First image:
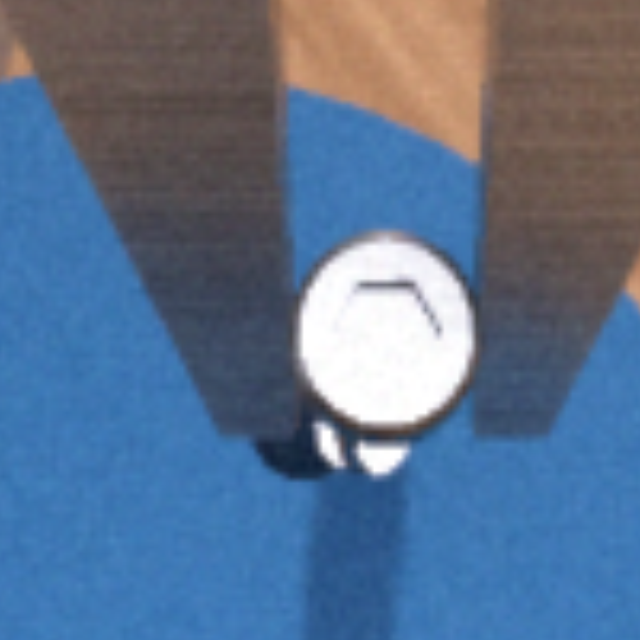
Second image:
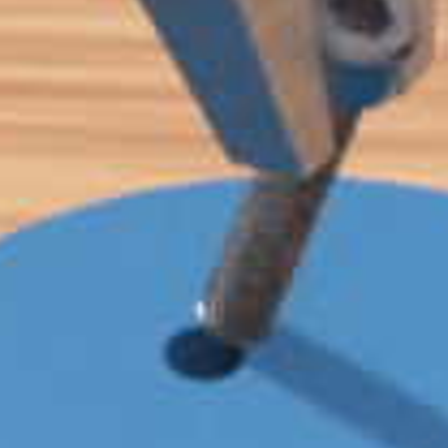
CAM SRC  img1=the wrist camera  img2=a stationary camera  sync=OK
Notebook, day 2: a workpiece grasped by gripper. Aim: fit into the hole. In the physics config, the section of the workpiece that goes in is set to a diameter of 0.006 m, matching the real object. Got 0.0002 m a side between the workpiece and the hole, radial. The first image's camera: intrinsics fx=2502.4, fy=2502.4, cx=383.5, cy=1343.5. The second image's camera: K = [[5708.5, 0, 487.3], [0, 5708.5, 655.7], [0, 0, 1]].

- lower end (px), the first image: [366, 424]
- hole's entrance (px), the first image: [303, 429]
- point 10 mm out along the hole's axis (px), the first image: [296, 357]
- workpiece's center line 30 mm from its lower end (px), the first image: [382, 350]
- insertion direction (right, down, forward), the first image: [0.01, 0.04, 1.00]
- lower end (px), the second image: [235, 318]
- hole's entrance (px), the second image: [205, 353]
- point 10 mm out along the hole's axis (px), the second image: [206, 255]
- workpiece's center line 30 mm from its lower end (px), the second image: [340, 61]
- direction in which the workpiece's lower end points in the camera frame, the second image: [-0.29, 0.58, 0.76]
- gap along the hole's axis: 0.09 cm
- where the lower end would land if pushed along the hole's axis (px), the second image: [235, 326]
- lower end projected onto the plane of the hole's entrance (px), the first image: [366, 429]
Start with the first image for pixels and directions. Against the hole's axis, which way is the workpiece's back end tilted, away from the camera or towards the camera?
towards
